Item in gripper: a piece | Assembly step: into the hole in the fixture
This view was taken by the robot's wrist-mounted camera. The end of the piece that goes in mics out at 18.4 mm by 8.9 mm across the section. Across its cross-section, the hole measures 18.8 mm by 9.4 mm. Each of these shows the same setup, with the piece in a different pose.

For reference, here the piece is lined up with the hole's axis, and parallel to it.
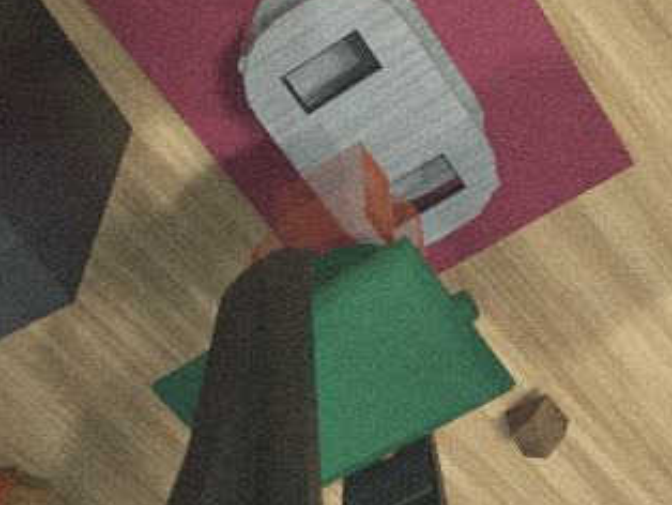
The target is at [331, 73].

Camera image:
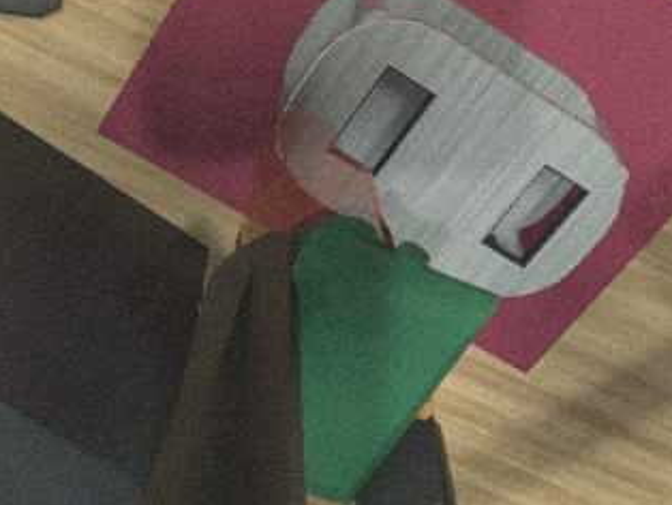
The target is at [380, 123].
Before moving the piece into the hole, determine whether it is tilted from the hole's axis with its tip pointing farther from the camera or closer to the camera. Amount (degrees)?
Closer, 5°
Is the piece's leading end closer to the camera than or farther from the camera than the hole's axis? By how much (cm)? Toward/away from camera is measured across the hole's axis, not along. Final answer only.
Farther, 0.2 cm
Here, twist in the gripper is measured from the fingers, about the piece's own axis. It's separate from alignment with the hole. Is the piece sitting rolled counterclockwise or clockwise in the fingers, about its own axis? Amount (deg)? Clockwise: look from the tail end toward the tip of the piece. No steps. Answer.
Counterclockwise, 27°

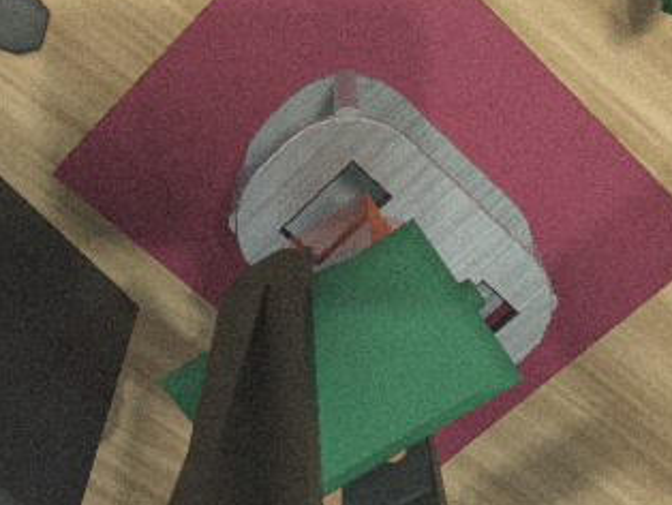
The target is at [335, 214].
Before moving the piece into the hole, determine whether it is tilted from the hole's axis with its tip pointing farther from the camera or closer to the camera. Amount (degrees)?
Farther, 6°
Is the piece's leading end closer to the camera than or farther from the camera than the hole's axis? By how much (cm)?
Farther, 0.2 cm
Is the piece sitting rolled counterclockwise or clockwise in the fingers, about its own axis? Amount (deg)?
0°

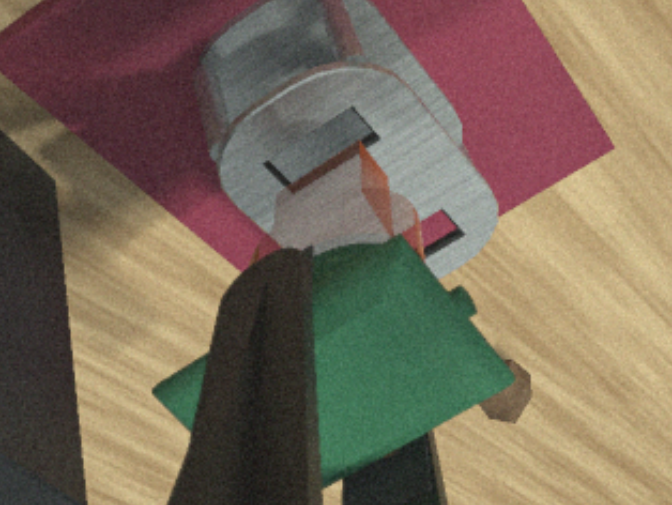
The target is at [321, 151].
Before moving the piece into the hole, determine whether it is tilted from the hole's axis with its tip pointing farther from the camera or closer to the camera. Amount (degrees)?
Farther, 19°
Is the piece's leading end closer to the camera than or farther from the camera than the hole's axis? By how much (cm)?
0.0 cm
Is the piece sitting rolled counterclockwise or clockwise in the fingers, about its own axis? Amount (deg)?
Counterclockwise, 2°

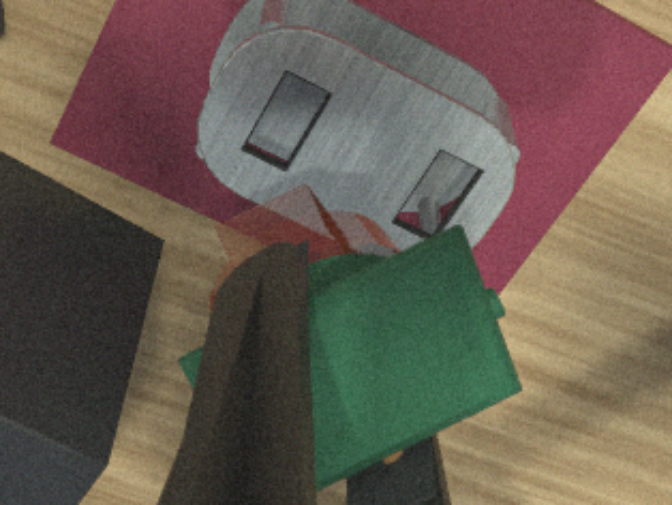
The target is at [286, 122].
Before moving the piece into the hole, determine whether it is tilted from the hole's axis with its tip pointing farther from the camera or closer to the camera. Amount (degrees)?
Farther, 12°
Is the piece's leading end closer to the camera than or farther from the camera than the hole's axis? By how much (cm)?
Farther, 0.6 cm
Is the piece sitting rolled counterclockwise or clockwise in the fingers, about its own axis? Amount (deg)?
Clockwise, 14°

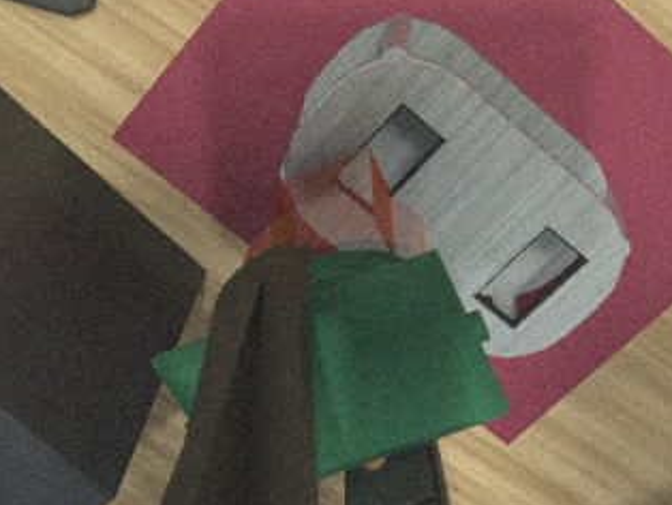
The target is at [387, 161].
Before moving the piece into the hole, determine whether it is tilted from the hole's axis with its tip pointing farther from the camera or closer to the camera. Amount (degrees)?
Closer, 3°
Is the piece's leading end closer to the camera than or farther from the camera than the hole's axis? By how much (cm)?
Farther, 0.5 cm
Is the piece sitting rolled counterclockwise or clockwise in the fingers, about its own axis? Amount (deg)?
Clockwise, 10°

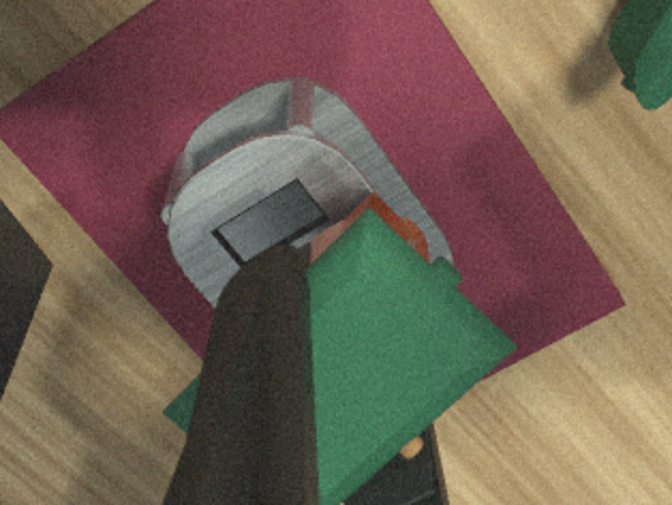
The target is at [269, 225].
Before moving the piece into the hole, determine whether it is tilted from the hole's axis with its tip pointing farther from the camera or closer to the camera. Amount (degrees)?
Farther, 11°
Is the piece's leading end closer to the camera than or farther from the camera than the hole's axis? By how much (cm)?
0.0 cm
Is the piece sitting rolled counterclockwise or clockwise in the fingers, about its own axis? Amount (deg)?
Counterclockwise, 12°

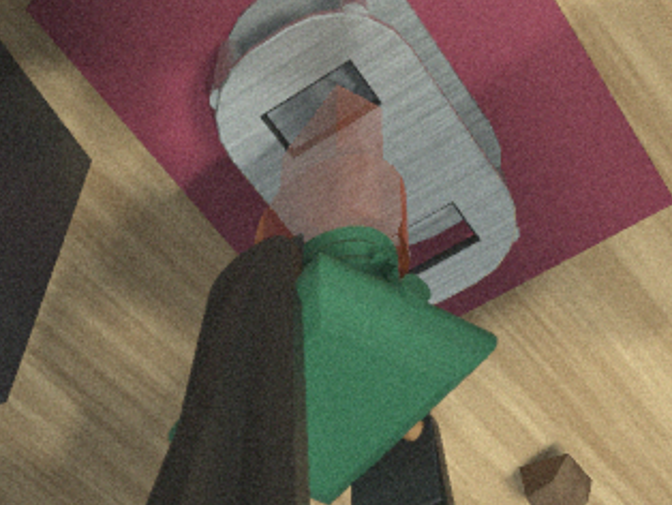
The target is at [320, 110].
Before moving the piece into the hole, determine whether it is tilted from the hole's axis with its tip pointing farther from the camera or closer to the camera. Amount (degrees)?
Closer, 9°
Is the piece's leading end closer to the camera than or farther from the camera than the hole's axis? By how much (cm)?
Closer, 0.1 cm
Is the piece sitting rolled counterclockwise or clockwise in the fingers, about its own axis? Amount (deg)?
Counterclockwise, 23°
